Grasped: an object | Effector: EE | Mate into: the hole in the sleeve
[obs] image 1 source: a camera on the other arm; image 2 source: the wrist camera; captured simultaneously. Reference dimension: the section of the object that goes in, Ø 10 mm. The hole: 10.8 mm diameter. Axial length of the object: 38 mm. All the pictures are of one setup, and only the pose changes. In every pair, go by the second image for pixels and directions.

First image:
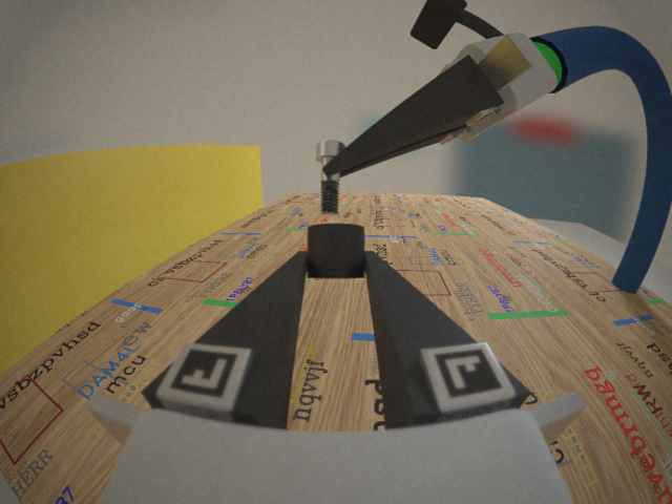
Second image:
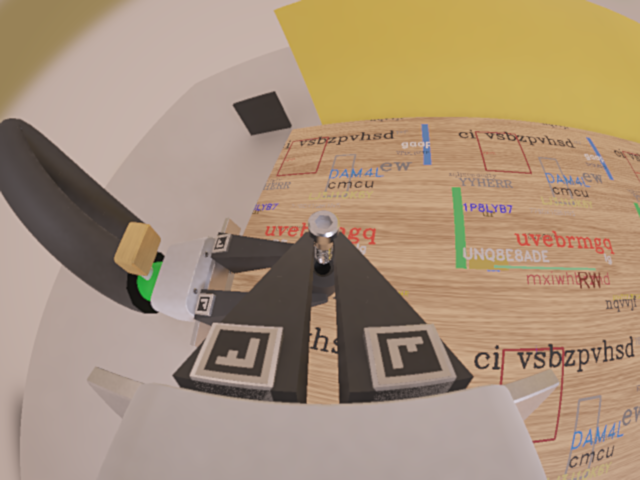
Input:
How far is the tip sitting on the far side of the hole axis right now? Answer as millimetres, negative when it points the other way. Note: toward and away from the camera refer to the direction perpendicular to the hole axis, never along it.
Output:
3.1
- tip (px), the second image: (323, 256)

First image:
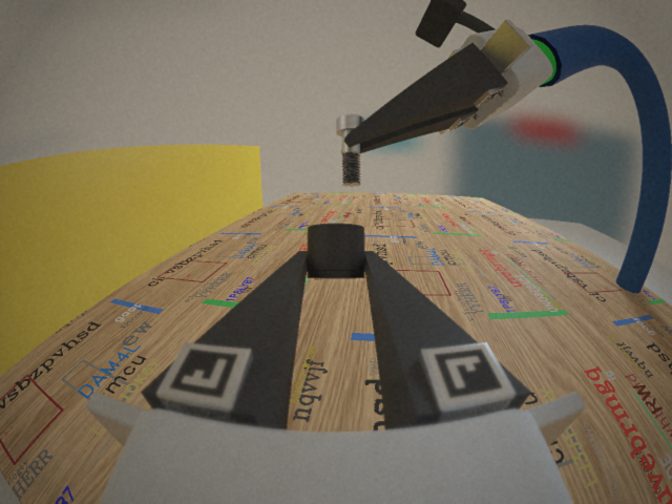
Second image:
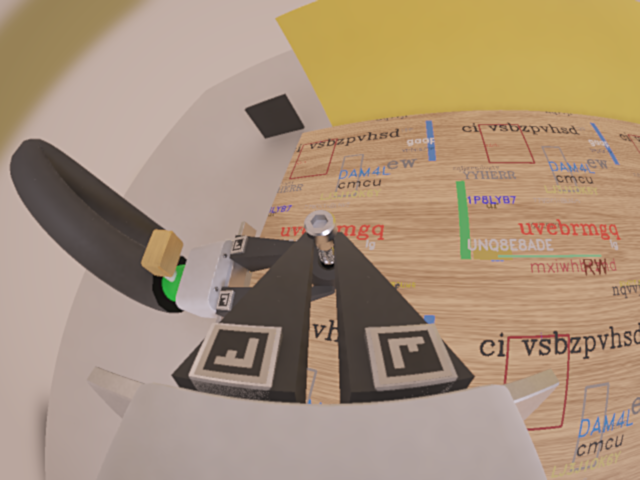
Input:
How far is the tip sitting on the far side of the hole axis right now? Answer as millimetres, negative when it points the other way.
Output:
-8.2
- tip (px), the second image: (328, 256)

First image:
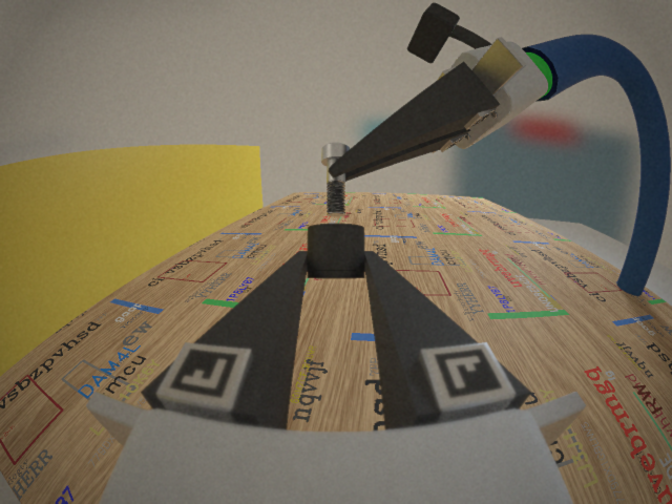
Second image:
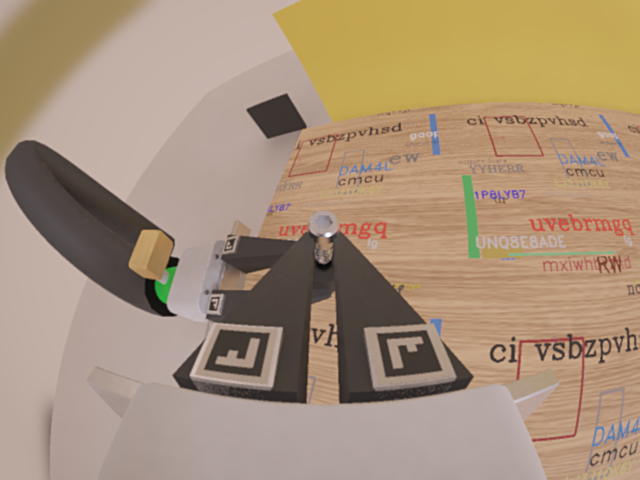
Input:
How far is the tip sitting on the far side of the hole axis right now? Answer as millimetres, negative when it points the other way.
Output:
0.0
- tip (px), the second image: (323, 256)

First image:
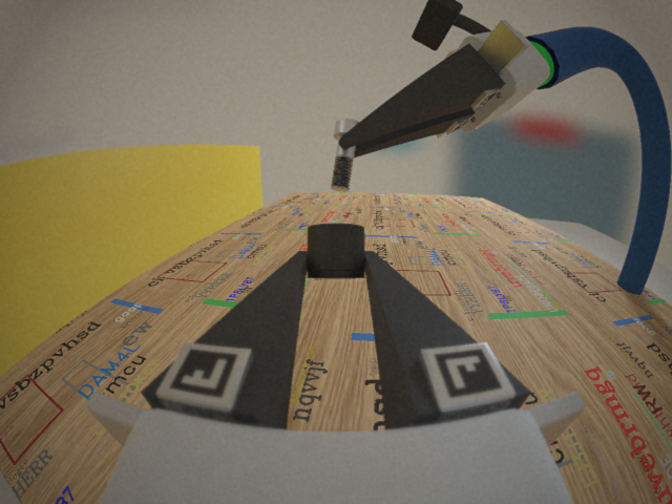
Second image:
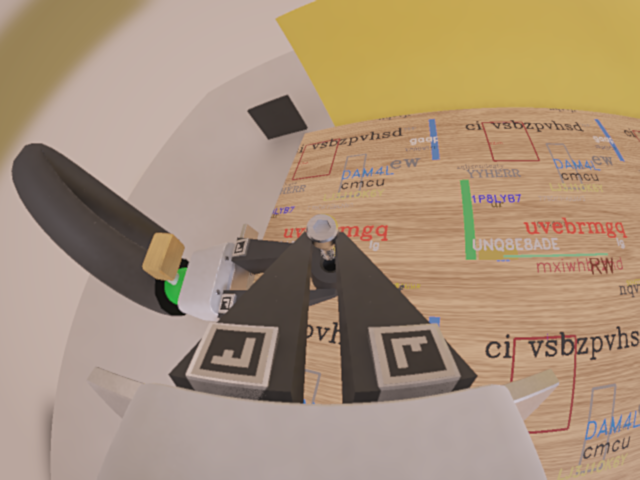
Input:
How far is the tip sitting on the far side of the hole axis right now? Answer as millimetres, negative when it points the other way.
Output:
-1.8
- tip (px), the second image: (329, 252)
